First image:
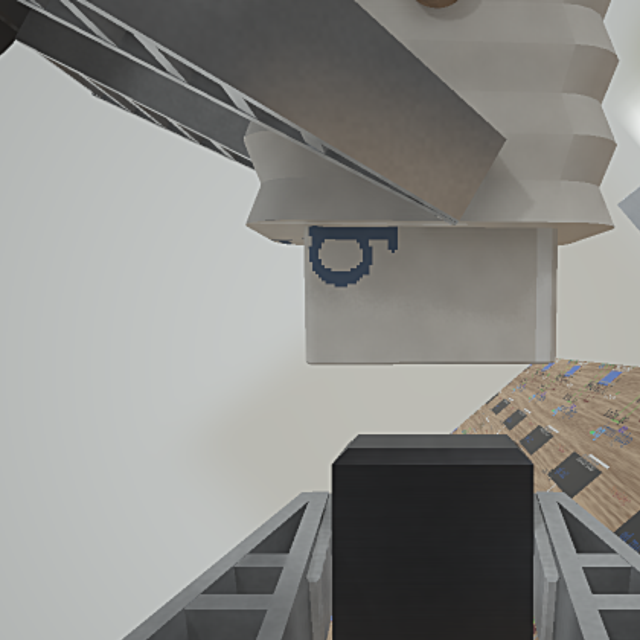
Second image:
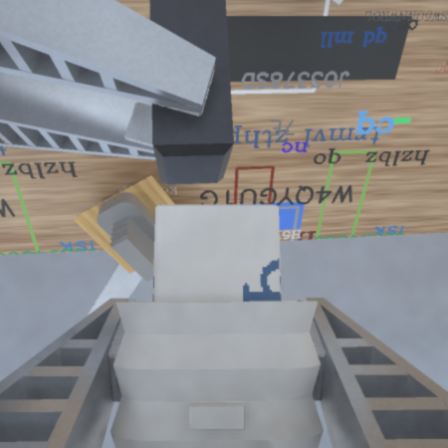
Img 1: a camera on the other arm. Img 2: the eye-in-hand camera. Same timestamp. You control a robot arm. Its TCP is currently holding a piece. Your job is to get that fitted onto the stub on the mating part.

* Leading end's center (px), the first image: (427, 357)
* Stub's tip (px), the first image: (432, 440)
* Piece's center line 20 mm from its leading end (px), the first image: (427, 209)
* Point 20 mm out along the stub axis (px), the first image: (432, 287)
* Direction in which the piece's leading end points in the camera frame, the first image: [0.00, 1.00, 0.09]
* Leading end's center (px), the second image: (217, 219)
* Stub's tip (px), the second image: (193, 171)
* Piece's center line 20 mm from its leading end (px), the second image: (217, 319)
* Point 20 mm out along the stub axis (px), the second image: (196, 266)
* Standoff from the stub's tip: 10.7 mm
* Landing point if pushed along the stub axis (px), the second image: (214, 169)
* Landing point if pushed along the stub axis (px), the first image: (427, 435)

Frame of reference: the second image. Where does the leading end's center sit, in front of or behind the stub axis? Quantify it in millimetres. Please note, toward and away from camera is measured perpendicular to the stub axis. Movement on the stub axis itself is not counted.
0.5 mm in front

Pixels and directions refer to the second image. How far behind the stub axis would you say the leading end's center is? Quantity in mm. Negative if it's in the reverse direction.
-0.5

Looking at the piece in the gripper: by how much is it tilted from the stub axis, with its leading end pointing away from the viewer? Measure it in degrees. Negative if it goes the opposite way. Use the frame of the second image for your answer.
0

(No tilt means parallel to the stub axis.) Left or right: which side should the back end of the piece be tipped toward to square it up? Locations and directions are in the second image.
Right

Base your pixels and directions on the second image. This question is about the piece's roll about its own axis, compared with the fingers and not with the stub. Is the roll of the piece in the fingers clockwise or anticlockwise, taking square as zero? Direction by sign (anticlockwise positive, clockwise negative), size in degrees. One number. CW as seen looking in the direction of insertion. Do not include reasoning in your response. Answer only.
0

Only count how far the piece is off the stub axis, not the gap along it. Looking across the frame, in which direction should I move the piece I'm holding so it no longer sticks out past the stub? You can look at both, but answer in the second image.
To the left.

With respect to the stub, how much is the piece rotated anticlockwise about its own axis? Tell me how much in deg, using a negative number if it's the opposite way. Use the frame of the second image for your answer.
+4

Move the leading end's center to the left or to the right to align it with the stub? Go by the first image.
Right

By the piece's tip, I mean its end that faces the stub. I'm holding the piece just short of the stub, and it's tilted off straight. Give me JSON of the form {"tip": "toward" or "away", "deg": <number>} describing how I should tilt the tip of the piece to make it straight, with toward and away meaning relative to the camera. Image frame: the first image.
{"tip": "toward", "deg": 3}
